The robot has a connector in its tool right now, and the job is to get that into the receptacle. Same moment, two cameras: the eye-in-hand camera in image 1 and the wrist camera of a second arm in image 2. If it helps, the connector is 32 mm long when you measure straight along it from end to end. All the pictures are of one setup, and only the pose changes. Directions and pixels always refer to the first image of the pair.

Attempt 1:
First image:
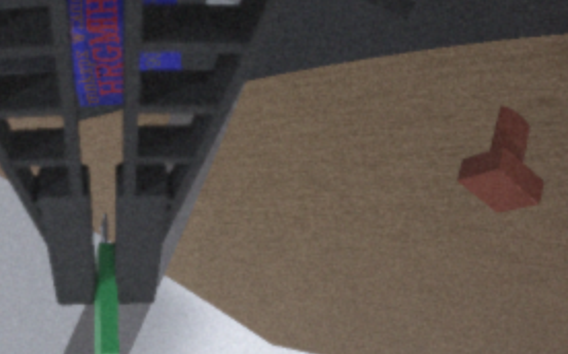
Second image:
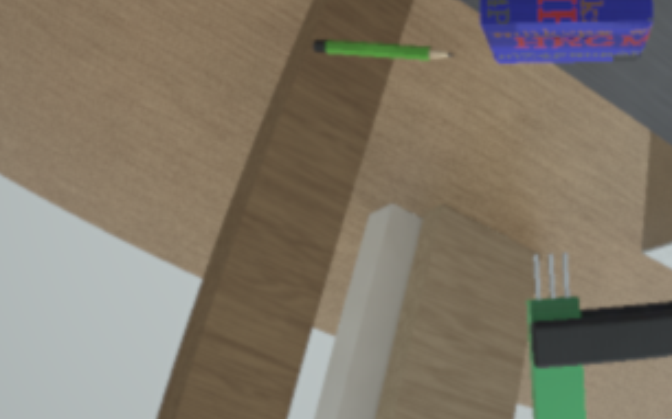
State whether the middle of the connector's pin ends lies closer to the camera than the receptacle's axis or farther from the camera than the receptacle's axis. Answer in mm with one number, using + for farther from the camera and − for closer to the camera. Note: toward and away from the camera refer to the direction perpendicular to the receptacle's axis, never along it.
4.0
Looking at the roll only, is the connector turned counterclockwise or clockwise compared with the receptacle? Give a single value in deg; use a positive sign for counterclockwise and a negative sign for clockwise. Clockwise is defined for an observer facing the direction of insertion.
-14
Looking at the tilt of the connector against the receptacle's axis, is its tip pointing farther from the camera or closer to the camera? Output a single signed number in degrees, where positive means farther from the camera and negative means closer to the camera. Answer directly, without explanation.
3
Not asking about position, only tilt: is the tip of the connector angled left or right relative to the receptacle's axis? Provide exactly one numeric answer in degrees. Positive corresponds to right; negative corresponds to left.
-1
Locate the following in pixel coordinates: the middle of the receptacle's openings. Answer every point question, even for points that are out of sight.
[99, 69]

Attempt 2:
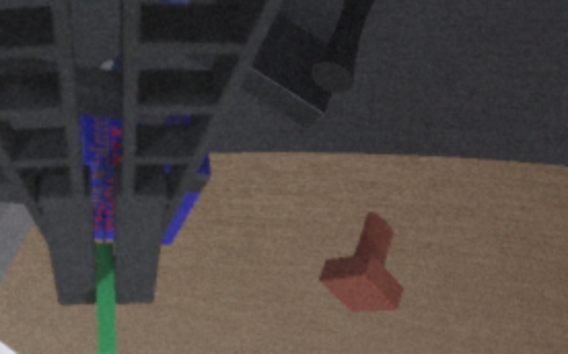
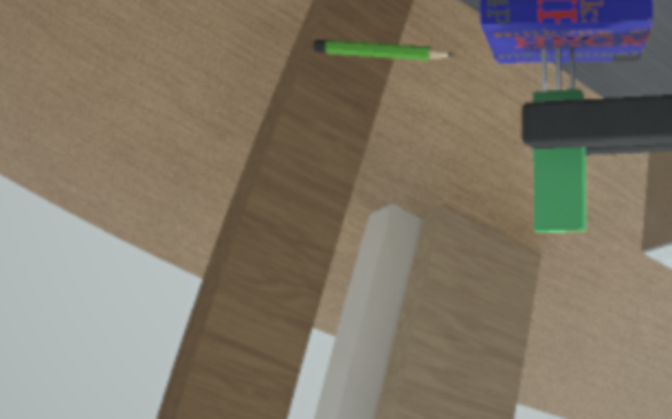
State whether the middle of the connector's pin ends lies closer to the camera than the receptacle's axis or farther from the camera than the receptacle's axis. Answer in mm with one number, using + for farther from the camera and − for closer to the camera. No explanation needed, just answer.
2.3
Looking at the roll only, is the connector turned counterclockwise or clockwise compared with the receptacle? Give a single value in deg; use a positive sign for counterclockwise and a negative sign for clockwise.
11
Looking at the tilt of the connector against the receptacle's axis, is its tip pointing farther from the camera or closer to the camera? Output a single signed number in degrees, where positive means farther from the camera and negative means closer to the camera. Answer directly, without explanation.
0
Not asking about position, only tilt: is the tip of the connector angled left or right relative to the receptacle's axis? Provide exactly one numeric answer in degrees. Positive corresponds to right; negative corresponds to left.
0
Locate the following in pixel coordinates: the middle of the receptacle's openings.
[105, 206]

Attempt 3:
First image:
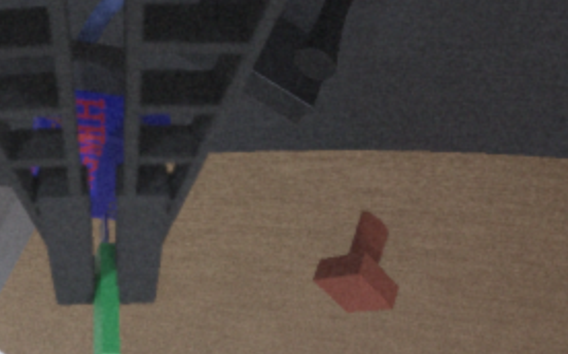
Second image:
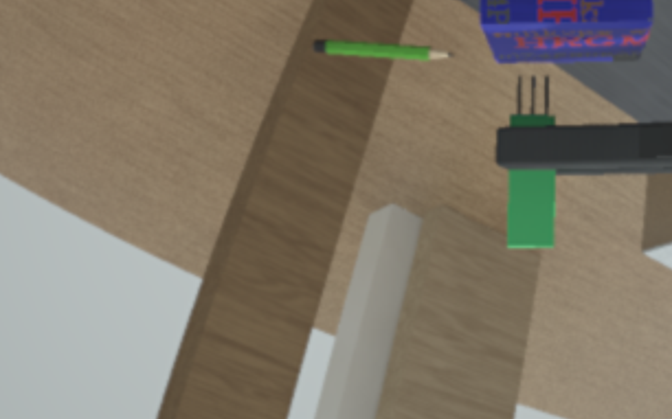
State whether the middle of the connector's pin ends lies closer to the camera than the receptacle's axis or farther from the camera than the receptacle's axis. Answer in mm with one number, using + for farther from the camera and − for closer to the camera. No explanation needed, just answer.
8.6
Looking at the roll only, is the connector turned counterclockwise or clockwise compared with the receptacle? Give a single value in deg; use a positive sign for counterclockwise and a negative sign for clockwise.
-1
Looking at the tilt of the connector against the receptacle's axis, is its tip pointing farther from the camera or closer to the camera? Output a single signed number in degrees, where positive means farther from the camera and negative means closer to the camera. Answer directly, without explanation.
-1
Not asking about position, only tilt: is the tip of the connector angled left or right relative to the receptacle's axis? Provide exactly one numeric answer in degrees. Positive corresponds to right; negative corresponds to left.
0
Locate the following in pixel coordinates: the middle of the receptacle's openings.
[66, 179]

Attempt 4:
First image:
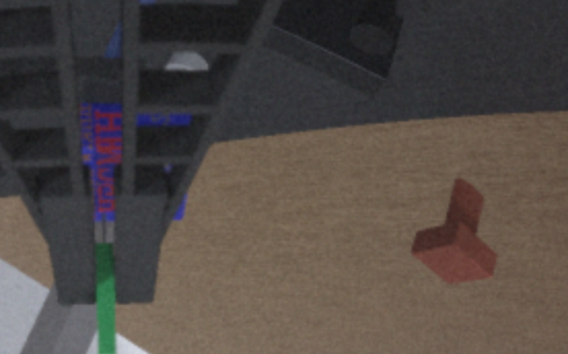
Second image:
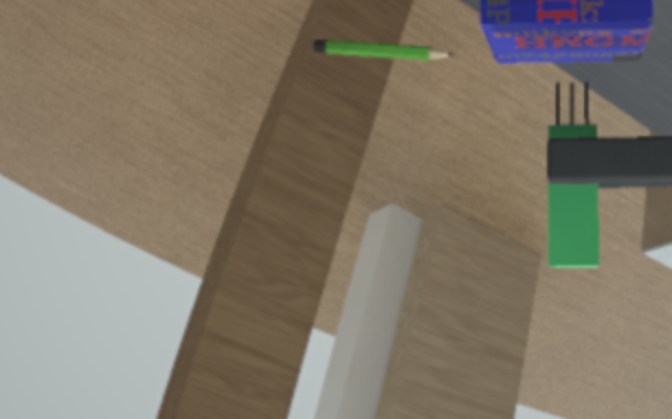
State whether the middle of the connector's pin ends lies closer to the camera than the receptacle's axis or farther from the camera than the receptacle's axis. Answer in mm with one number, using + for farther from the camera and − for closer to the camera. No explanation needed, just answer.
0.0
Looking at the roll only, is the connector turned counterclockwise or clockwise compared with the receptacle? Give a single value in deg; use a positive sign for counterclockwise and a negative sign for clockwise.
0
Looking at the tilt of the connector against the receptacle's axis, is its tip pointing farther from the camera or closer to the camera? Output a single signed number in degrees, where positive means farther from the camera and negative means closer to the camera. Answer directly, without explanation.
0
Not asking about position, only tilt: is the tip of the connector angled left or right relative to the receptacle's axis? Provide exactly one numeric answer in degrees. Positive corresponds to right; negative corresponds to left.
0
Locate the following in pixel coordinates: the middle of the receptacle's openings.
[102, 188]

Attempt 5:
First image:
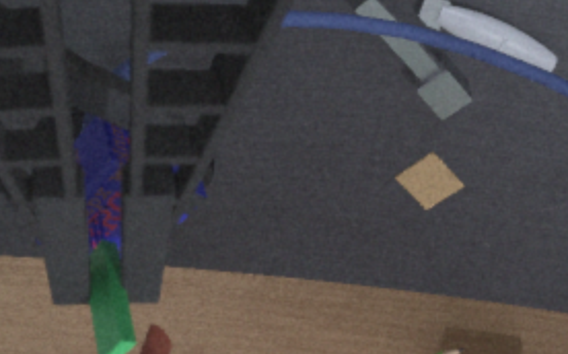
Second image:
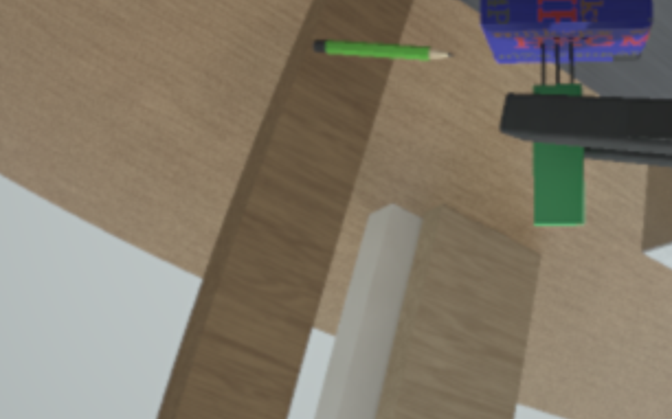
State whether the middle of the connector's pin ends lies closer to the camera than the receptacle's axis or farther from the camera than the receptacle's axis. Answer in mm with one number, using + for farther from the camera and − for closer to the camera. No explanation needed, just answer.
1.8
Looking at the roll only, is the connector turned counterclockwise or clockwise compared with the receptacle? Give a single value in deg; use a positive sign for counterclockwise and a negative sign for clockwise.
6
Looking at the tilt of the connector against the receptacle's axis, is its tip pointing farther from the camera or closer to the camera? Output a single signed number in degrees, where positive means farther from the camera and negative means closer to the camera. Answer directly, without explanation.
-1
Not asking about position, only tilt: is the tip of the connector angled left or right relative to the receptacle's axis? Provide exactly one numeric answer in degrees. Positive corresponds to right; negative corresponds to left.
-1
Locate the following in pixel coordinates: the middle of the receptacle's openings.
[100, 214]
